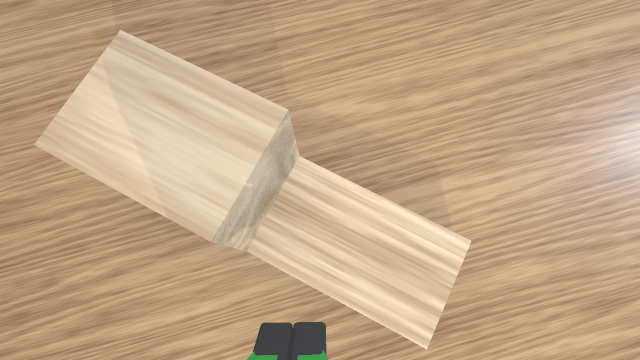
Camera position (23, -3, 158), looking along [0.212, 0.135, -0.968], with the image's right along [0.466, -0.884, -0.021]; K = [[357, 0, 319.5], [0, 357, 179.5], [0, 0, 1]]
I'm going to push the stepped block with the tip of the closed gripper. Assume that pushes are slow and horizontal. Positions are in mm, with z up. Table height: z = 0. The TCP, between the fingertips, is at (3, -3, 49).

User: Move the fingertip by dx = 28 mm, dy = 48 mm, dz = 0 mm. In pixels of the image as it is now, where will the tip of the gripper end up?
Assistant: (204, 178)

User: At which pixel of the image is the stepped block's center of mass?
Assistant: (242, 183)

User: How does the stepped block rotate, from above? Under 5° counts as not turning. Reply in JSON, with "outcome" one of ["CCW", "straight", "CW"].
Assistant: {"outcome": "CW"}
